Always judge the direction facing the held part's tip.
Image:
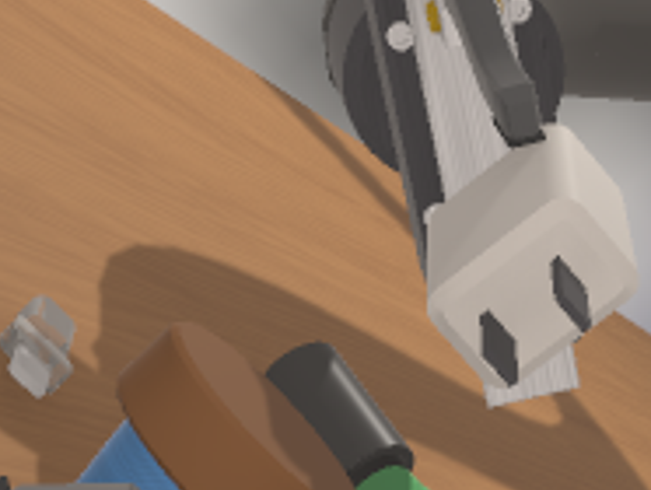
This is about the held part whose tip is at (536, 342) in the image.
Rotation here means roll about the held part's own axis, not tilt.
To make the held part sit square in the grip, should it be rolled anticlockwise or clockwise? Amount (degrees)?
clockwise, 28 deg
